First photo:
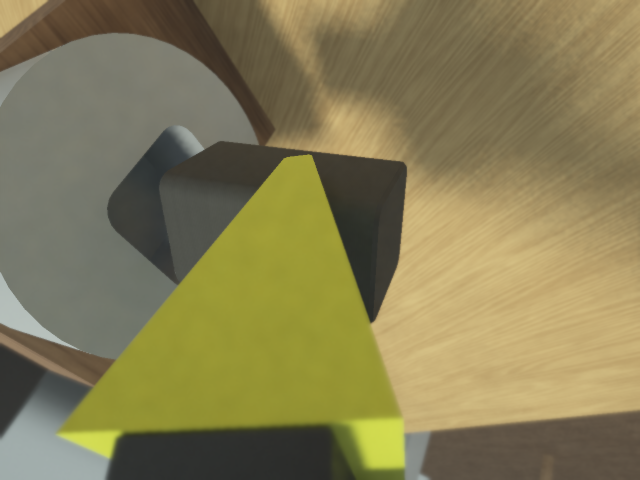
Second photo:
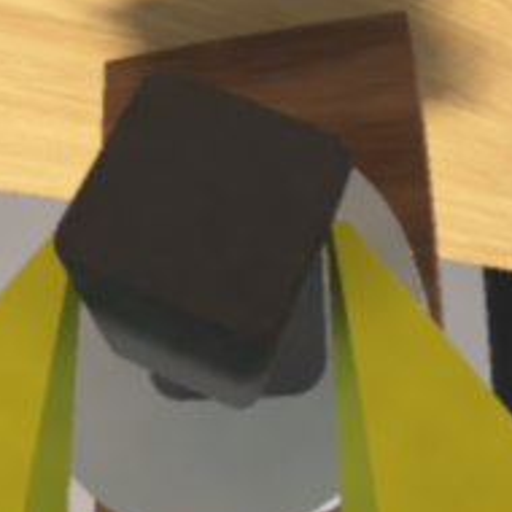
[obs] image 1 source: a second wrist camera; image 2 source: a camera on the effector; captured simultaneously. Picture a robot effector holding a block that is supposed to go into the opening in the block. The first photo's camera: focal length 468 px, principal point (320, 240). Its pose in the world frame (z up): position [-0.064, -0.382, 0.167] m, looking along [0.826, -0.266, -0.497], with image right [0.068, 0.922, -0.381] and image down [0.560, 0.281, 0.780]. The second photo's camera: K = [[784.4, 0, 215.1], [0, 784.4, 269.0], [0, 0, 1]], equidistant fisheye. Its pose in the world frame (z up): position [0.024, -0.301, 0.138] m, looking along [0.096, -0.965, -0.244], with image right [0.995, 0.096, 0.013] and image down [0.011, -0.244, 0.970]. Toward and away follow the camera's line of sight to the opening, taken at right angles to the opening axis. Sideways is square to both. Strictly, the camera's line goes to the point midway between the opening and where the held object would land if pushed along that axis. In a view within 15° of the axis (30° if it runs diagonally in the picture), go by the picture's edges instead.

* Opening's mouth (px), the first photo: (183, 207)
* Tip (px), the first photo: (200, 209)
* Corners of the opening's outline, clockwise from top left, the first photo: (177, 114), (247, 203), (189, 296), (95, 213)
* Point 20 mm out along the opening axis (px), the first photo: (230, 206)
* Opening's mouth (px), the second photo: (233, 306)
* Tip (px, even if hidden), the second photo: (209, 308)
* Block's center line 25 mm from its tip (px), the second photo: (208, 267)
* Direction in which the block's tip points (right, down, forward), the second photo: [0.00, 0.32, 0.95]
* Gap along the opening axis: 0.0109 m
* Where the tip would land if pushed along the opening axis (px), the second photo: (226, 318)
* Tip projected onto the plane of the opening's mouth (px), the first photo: (175, 209)

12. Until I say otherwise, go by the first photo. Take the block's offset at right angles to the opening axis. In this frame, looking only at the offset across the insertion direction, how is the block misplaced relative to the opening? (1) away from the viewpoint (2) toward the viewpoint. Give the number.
2

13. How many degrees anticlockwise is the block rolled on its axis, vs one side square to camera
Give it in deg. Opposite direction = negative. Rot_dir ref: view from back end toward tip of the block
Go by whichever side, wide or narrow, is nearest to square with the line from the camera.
30

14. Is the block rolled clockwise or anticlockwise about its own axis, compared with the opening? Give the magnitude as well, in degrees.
25° clockwise

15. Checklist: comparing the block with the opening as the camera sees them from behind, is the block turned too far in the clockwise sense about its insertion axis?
Yes

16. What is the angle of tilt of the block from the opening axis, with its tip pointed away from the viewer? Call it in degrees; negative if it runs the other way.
-17

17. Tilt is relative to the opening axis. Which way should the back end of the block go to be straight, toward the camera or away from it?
Toward the camera, by 17°.

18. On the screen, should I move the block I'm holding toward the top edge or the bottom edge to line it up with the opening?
top

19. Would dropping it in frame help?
No

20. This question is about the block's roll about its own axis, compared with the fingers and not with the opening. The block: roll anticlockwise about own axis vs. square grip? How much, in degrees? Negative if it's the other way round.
-25

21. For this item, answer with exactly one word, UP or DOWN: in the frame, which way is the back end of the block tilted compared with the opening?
DOWN

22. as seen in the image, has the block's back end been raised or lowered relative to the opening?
it's been lowered.

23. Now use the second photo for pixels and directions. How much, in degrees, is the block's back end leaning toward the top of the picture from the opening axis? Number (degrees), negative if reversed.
14
